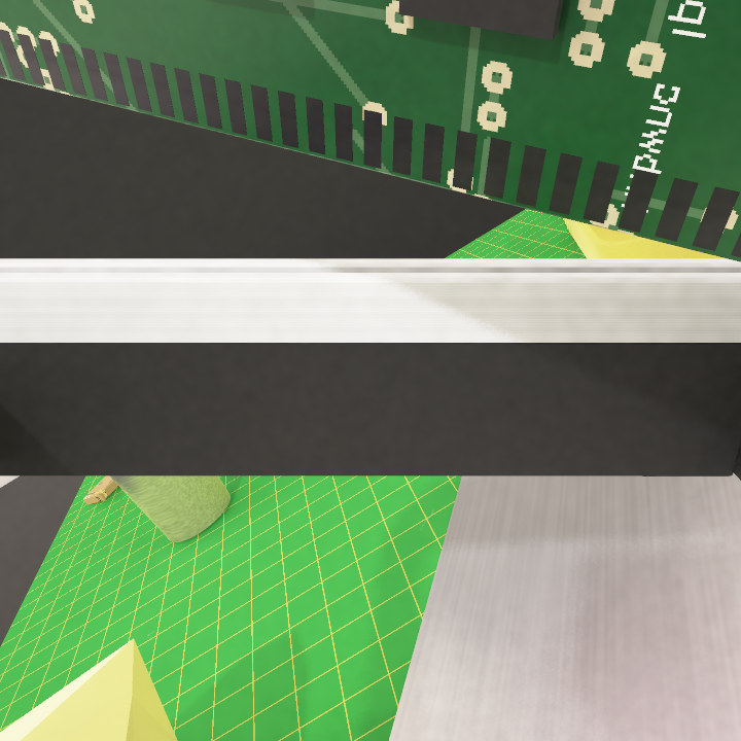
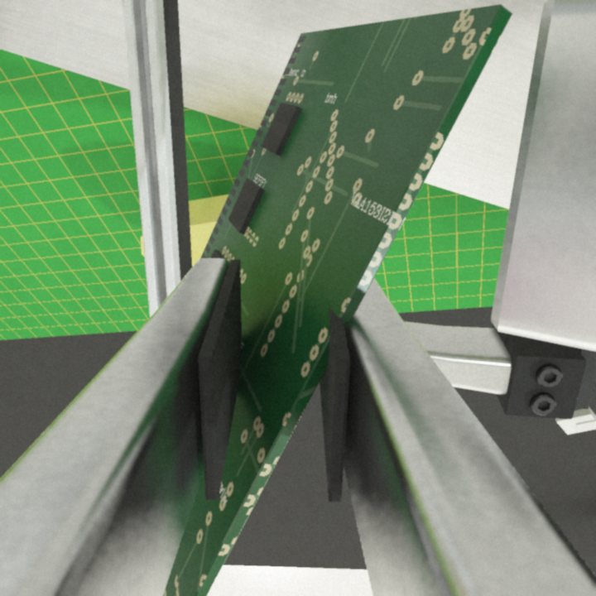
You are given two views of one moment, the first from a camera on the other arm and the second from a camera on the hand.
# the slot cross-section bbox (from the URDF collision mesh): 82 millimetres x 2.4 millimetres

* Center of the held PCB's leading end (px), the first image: [160, 112]
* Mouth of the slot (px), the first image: [356, 267]
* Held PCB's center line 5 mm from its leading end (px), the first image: [144, 40]
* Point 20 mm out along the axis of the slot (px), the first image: [354, 55]
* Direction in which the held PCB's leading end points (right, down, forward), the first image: [0.00, 0.70, 0.71]
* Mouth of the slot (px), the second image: [150, 150]
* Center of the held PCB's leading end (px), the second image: [214, 235]
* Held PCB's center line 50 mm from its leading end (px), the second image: [291, 346]
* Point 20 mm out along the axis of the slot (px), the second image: [124, 165]
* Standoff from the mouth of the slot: 17 mm
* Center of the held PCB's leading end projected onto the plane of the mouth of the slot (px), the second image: [224, 214]
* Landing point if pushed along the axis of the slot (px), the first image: [188, 328]

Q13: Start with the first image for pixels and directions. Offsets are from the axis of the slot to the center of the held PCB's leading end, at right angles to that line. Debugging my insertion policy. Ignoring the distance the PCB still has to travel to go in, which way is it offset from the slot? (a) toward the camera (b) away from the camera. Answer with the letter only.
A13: a

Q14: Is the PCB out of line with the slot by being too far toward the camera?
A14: Yes

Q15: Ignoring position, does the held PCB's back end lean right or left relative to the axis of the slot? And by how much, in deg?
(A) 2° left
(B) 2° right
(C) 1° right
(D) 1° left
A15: A

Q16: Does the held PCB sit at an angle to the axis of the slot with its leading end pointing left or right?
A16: Right

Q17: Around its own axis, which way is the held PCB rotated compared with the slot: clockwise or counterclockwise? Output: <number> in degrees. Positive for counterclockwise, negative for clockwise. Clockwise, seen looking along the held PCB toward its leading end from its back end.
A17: -26

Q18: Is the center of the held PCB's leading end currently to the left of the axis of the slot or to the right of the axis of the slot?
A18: Left

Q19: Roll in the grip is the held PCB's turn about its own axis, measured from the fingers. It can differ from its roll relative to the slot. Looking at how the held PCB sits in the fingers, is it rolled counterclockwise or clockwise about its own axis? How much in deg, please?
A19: Clockwise, 26°

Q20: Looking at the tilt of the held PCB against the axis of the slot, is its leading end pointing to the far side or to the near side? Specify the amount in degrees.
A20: Far side, 18°

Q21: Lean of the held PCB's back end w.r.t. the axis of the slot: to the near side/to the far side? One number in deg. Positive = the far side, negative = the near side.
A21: -18

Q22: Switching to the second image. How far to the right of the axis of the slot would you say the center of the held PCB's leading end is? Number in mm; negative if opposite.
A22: +15

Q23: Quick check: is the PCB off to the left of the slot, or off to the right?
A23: It's off to the right.

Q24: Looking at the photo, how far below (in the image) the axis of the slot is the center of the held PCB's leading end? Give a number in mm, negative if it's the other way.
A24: +14

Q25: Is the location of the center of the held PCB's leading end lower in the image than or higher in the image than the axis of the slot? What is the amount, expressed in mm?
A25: Lower, 14 mm
